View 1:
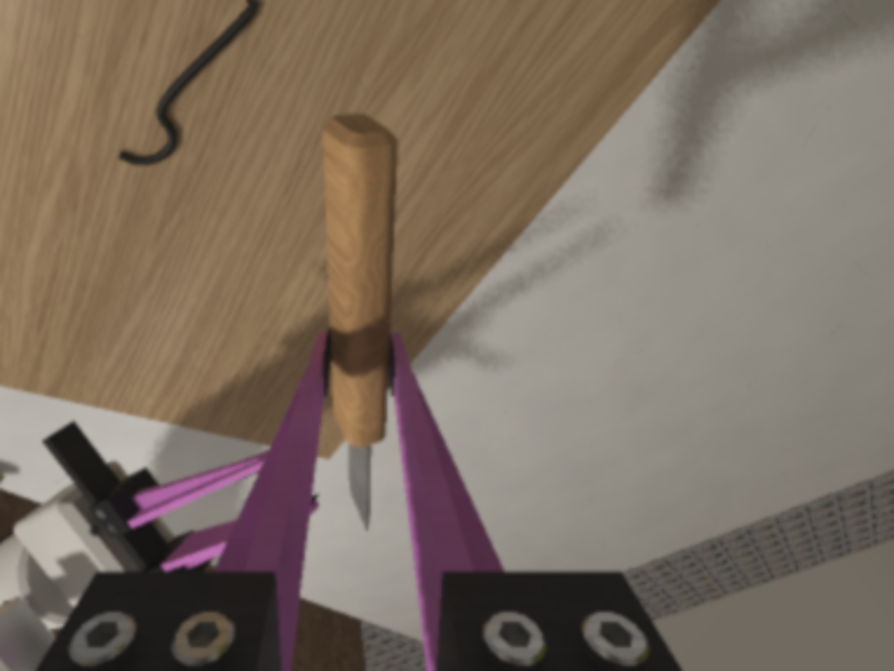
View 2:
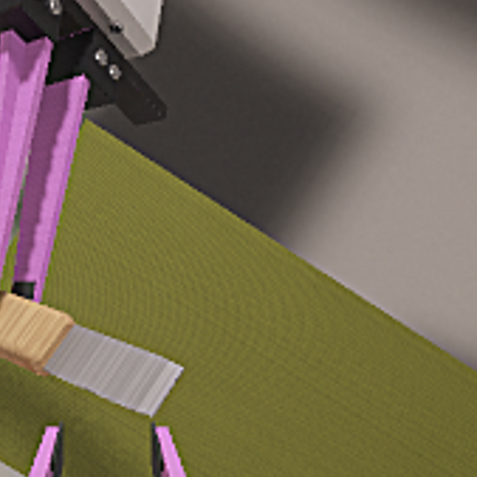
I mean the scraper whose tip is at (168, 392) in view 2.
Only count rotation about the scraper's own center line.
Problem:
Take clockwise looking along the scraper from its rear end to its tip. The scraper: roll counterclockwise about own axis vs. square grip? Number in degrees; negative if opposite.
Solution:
20
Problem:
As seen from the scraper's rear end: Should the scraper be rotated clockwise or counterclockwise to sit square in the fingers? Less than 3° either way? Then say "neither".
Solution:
clockwise
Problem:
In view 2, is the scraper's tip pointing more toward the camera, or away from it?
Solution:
toward
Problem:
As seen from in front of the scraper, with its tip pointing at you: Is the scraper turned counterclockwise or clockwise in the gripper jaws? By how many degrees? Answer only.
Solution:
clockwise, 20°
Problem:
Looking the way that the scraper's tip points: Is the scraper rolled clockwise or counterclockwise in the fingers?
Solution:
counterclockwise
